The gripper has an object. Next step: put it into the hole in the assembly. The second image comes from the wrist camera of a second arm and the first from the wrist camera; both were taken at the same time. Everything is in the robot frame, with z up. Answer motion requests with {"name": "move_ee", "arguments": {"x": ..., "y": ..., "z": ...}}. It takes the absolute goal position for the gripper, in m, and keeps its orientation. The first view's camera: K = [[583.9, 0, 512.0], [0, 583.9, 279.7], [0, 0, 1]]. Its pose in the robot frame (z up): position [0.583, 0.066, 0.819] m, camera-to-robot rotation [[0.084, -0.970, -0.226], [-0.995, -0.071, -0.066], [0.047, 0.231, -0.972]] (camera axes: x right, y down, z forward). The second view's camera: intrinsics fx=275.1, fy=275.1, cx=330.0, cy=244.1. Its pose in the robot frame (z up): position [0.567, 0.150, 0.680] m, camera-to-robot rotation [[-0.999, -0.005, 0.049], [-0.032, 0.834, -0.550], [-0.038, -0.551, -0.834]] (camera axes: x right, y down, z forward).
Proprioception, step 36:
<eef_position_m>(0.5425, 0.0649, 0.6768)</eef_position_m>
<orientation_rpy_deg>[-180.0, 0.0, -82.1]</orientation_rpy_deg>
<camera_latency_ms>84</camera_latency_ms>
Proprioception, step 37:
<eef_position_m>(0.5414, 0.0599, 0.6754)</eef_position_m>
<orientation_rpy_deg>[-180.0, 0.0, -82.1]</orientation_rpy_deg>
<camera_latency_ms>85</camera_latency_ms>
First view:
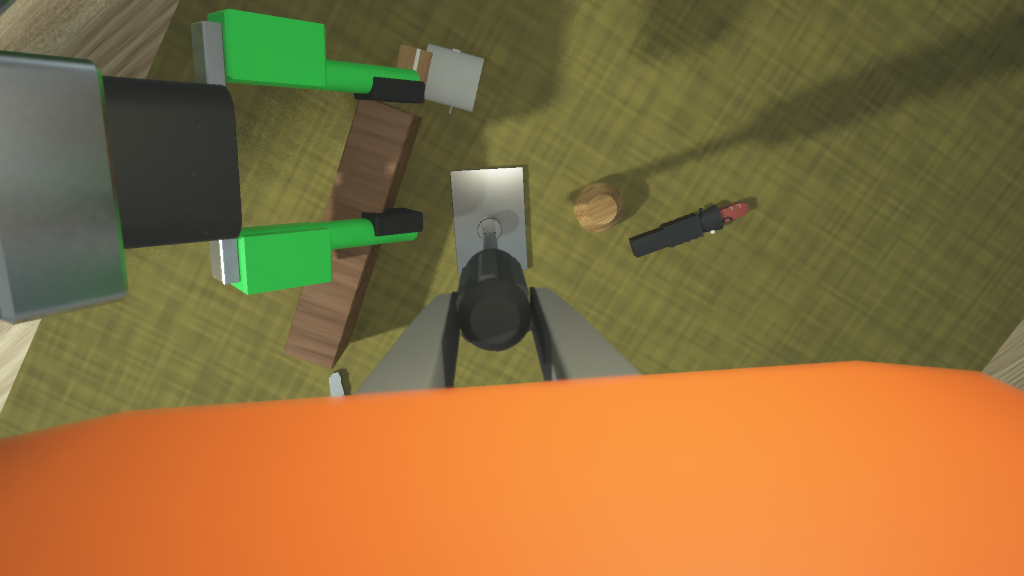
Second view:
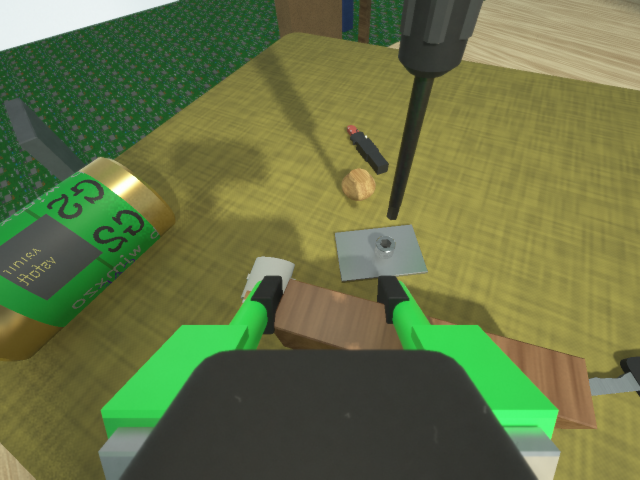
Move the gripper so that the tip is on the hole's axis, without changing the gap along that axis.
{"name": "move_ee", "arguments": {"x": 0.5414, "y": 0.0599, "z": 0.6754}}

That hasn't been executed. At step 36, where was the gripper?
(0.5425, 0.0649, 0.6768)
